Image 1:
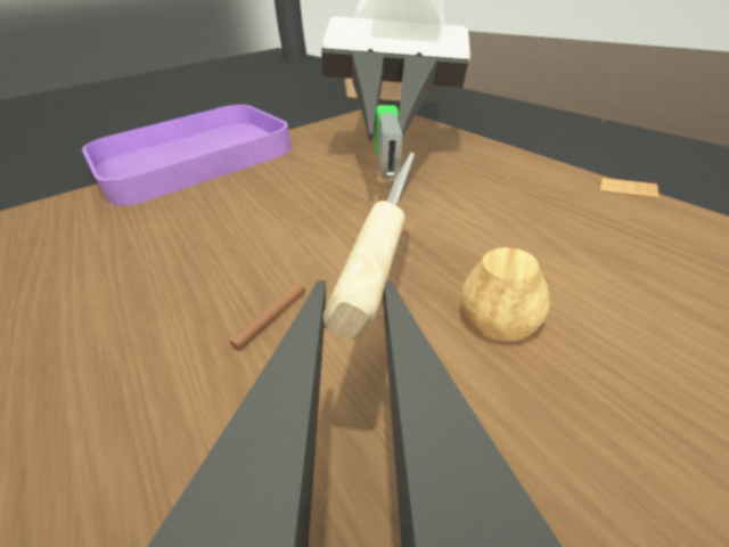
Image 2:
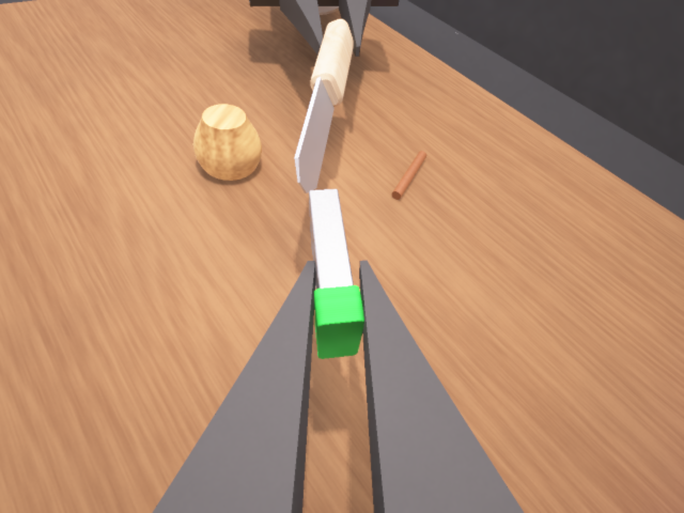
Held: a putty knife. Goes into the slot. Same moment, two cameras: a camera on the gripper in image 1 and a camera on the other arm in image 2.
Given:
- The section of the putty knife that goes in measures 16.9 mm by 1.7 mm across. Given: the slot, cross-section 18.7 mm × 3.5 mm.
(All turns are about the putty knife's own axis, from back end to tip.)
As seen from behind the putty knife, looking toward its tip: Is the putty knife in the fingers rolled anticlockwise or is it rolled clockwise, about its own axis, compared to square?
Clockwise
